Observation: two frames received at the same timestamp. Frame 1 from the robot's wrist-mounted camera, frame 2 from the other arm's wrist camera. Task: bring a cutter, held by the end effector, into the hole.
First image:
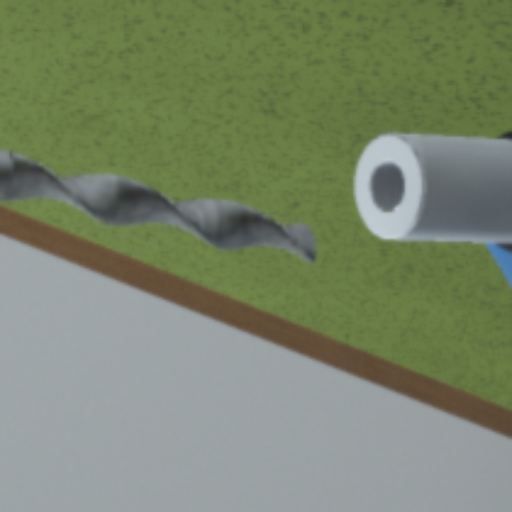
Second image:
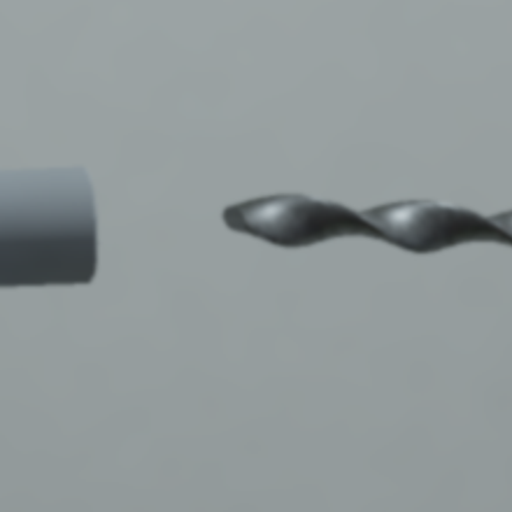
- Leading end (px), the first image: (307, 243)
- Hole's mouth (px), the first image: (386, 186)
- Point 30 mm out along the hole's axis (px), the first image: (197, 177)
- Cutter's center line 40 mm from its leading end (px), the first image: (38, 184)
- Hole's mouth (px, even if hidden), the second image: (87, 225)
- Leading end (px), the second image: (233, 218)
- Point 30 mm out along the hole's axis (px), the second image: (325, 214)
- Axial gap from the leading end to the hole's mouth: 16 mm
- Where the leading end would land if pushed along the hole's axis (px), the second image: (101, 224)
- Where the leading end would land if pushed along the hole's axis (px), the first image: (407, 246)
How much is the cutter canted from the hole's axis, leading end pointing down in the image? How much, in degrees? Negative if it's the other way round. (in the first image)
9
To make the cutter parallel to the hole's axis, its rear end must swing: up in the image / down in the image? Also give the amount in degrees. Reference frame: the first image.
Down, 9°
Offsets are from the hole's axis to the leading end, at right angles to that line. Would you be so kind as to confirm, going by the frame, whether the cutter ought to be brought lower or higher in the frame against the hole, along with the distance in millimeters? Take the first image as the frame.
Higher, 8 mm
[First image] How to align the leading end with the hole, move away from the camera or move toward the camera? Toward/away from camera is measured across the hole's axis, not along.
Away
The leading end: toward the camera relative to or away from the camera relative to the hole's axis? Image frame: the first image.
Toward
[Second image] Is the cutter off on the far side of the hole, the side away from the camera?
No
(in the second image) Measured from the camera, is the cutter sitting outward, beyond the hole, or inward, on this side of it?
Inward
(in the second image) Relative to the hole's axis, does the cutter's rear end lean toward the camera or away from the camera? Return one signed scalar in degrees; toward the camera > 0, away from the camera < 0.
-8
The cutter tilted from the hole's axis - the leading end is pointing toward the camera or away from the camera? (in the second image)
Toward
